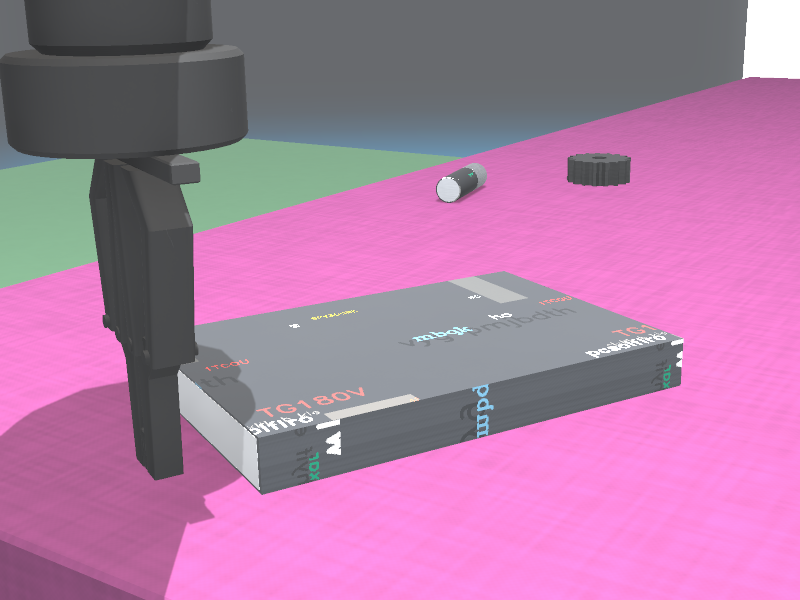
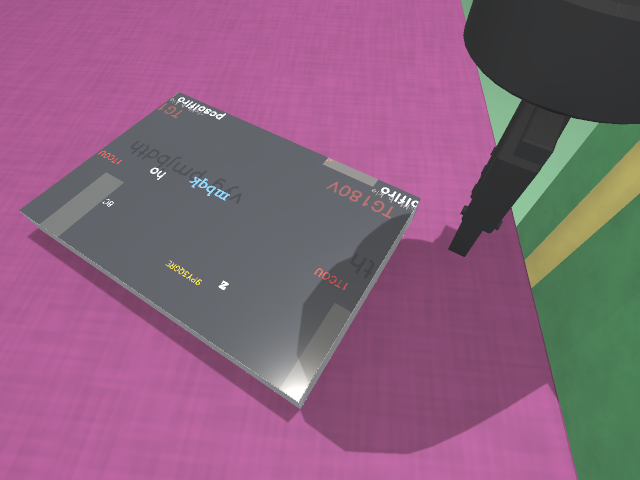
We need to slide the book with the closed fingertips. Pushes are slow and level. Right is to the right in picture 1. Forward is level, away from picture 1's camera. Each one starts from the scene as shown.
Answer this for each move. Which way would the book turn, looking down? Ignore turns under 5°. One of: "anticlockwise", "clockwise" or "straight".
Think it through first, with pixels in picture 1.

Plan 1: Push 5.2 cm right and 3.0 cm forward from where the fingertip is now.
Center of mass: (407, 359)
Path: (159, 465) to (319, 427)
Looking along the push, its line passes 5.6 cm right of the center of mass.
Pushing on the right turns it counterclockwise.
Answer: anticlockwise

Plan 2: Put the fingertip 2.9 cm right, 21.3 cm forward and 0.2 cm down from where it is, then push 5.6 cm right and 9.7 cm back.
Center of mass: (407, 359)
Path: (299, 294) to (405, 354)
The line of the push goes through the center of mass.
That leaves almost no lever to turn it.
Answer: straight

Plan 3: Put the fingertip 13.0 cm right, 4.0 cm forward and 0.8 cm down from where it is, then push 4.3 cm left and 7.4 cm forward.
Center of mass: (407, 359)
Path: (526, 434) to (411, 368)
Looking along the push, its line passes 0.1 cm right of the center of mass.
That leaves almost no lever to turn it.
Answer: straight

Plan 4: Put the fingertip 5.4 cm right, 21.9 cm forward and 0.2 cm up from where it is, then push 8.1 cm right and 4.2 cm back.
Center of mass: (407, 359)
Path: (347, 282) to (507, 303)
Looking along the push, its line passes 7.9 cm left of the center of mass.
Pushing on the left turns it clockwise.
Answer: clockwise

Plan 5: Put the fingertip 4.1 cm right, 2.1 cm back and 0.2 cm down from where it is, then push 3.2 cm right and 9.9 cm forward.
Center of mass: (407, 359)
Path: (273, 495) to (377, 383)
Looking along the push, its line passes 0.1 cm left of the center of mass.
The fingertip meets that side 48° from head-on, so it slides along it, and the force ends up left of the center of mass.
That turns it clockwise.
Answer: clockwise

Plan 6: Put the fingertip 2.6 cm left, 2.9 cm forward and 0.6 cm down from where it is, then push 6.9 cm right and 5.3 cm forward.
Center of mass: (407, 359)
Path: (107, 447) to (305, 391)
The line of the push goes through the center of mass.
That leaves almost no lever to turn it.
Answer: straight
